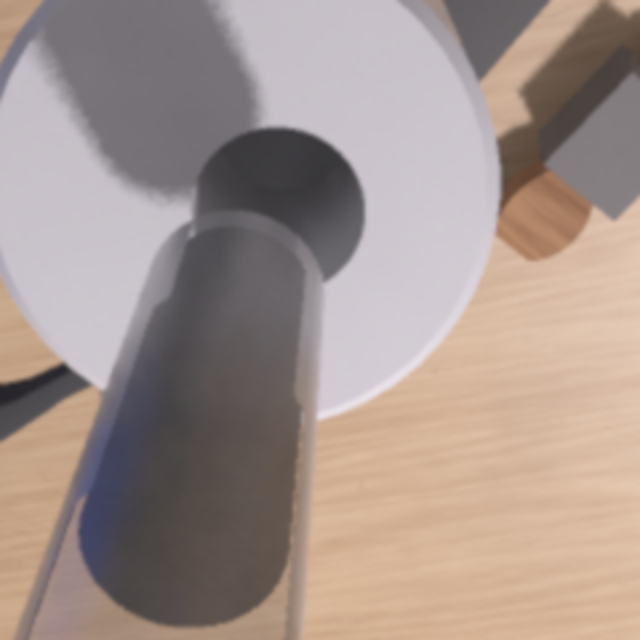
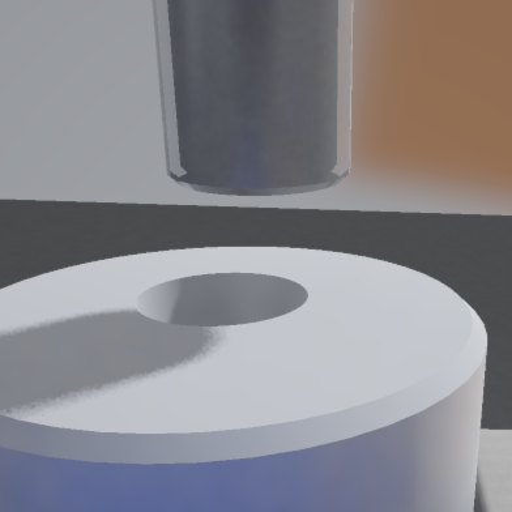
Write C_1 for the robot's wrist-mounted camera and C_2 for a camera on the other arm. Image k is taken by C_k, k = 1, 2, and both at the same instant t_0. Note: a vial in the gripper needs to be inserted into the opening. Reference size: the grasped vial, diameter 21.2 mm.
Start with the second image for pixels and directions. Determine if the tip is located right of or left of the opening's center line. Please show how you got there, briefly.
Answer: Tip at (259, 178), opening at (222, 296)
Gap along the axis ≈ 15.6 mm
Pushed straight in, it lands at (265, 305)
Its miss has a component of 41.9 px right
Scale that way ≈ 7.88 px/mm
Offset = 41.9 / 7.88 = 5.3 mm
So: Right
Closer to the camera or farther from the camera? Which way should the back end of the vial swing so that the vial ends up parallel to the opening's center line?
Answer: Farther
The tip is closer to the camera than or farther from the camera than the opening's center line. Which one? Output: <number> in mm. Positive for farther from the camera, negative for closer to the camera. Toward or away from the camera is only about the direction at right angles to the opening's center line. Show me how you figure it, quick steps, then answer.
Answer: The second image: tip at (259, 178), opening at (222, 296)
The first image: tip at (236, 293), opening at (278, 213)
Let g be the gap along the axis, d the offset away from the second image's camera, and s the offset to the right in the second image
s ≈ 5.3 mm
In the second image it looks 13.5 mm out along the axis: 0.95 g + 0.31 d - 0.01 s = 13.5
In the first image it looks -4.5 mm across the axis (right is positive): 1.0 d - 0.04 s = -4.5
Solving: g = 15.7 mm, d = -4.3 mm
So: -4.3
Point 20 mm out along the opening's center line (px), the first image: (275, 267)
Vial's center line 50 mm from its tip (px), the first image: (193, 497)
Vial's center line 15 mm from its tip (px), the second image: (254, 39)
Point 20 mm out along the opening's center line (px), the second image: (212, 136)
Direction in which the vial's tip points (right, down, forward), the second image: [-0.01, 0.91, 0.41]
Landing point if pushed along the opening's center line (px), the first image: (241, 249)
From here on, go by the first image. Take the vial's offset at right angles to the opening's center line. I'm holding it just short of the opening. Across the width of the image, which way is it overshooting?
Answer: To the left.
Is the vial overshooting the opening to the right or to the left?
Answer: left
